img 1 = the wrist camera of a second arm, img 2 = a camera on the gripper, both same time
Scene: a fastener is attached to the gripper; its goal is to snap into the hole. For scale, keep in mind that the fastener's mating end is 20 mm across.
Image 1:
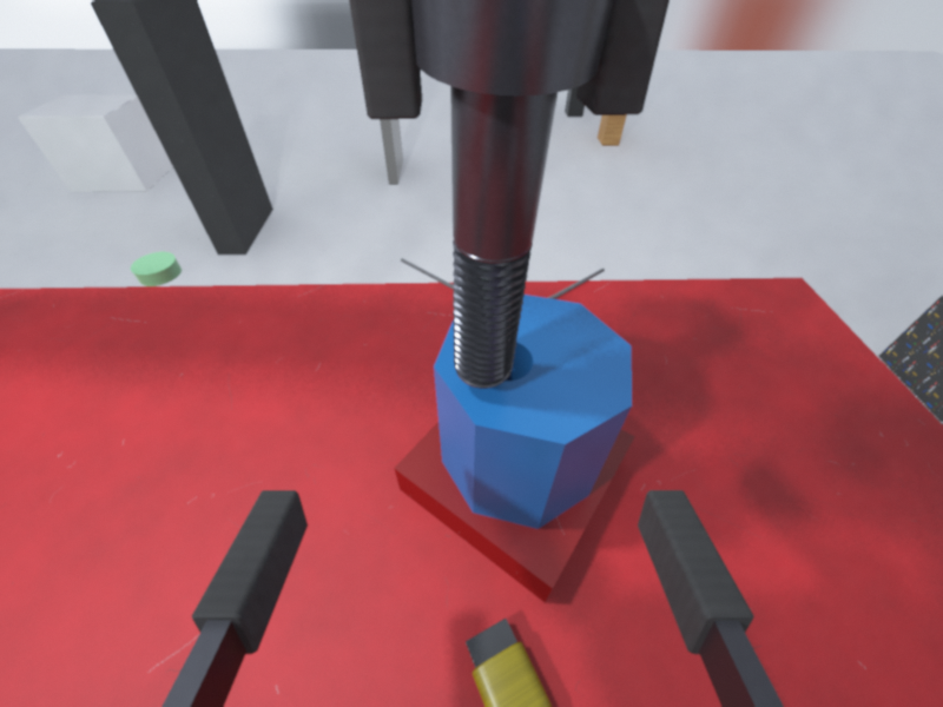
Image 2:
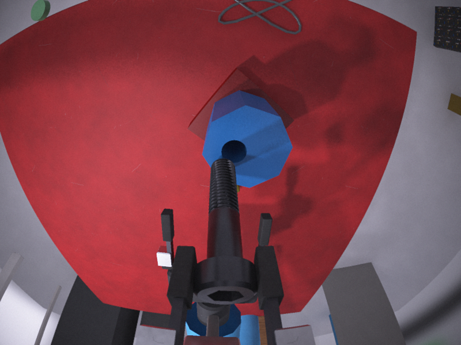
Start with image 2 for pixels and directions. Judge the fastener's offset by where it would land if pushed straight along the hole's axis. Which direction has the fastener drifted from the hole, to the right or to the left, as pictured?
It has drifted to the left.

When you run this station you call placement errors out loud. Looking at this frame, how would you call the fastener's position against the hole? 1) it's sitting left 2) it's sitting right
1

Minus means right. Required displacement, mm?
-9.7 mm

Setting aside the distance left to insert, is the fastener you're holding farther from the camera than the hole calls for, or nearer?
Farther

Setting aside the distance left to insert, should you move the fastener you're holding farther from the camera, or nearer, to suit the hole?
Nearer

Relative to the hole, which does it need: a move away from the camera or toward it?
toward

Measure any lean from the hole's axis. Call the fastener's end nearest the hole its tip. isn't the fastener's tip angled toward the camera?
yes
